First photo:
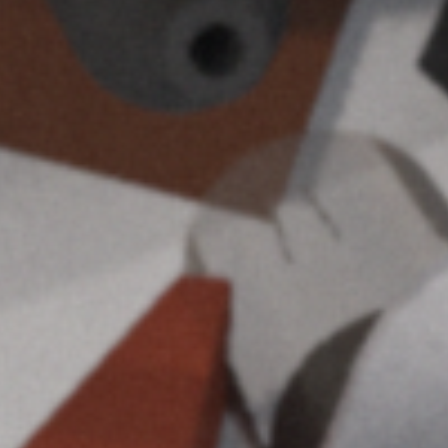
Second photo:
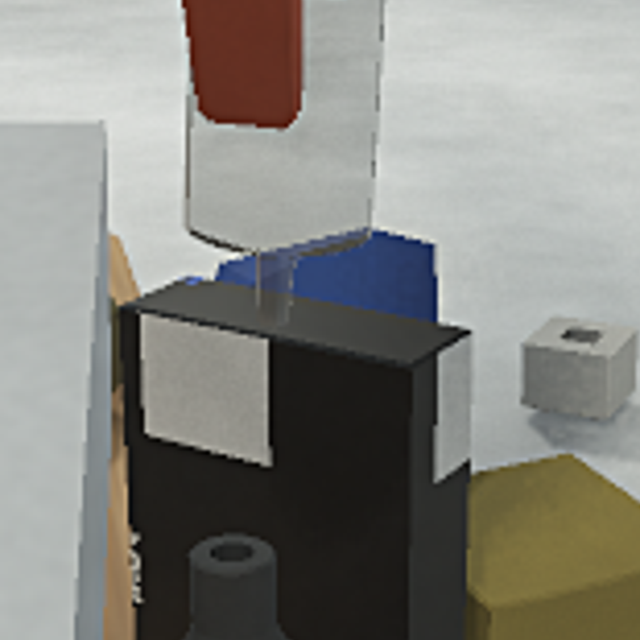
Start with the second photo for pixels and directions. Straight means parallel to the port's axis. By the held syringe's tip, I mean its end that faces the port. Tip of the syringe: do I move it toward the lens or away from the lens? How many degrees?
Toward the lens, 2°
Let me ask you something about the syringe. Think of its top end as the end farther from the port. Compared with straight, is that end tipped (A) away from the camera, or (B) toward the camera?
B
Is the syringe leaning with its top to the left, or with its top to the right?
Top to the right
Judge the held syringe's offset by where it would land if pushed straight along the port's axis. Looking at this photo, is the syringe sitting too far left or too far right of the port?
It's sitting too far right.
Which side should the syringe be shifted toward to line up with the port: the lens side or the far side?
the far side
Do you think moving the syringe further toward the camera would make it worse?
Yes
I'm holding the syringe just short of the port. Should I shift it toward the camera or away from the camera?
I should shift it away from the camera.
